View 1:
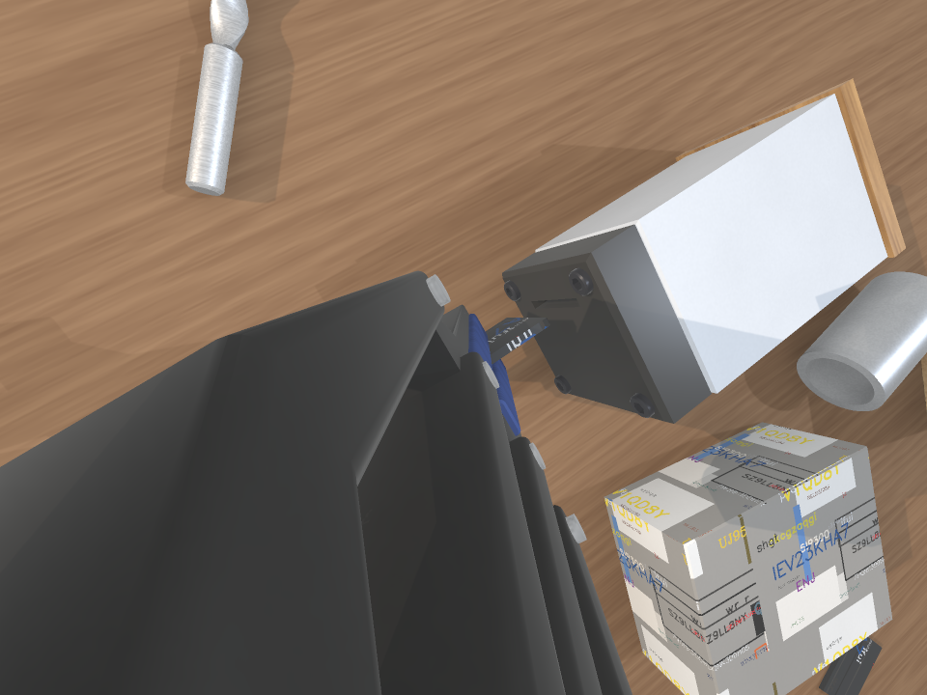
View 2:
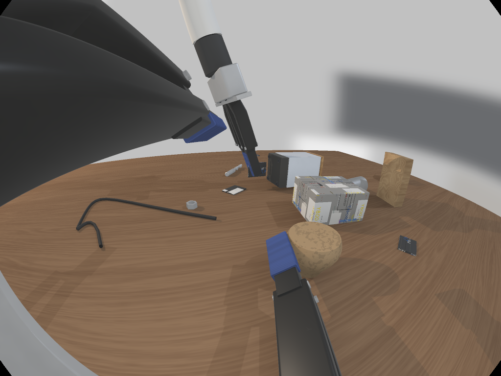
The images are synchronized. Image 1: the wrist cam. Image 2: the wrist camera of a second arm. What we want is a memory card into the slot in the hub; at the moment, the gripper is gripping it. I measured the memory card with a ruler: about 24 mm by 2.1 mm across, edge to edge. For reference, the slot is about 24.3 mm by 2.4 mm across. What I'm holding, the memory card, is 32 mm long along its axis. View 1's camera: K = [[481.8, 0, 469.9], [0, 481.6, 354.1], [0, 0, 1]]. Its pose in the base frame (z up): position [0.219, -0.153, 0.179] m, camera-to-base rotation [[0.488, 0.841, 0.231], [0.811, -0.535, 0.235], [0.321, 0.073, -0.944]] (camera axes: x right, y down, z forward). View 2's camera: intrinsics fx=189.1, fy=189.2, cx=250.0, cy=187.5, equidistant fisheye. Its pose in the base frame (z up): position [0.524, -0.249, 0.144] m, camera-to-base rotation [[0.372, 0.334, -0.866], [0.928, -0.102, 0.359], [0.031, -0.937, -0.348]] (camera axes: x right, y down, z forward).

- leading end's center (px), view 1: (527, 320)
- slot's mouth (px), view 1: (553, 303)
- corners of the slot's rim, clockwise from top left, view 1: (531, 301), (576, 298), (580, 306), (535, 308)
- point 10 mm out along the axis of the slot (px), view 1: (523, 323)
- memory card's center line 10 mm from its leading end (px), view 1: (496, 340)
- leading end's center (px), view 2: (265, 168)
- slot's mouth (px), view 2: (270, 168)
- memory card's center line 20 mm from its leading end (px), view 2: (255, 169)
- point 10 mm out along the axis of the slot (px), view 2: (265, 168)
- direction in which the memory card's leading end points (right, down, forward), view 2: [0.93, -0.10, 0.36]
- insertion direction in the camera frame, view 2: [0.93, -0.10, 0.36]
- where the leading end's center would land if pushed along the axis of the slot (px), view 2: (270, 168)
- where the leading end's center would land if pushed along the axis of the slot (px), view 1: (552, 304)

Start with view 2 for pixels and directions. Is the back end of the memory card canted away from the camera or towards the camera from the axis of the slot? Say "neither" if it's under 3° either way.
neither

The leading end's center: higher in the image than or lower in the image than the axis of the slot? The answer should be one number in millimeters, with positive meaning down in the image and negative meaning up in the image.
+1.0

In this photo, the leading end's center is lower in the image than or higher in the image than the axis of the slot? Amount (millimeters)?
1.0 mm lower

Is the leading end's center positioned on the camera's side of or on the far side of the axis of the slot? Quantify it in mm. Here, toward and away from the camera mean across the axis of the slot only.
0.2 mm to the far side
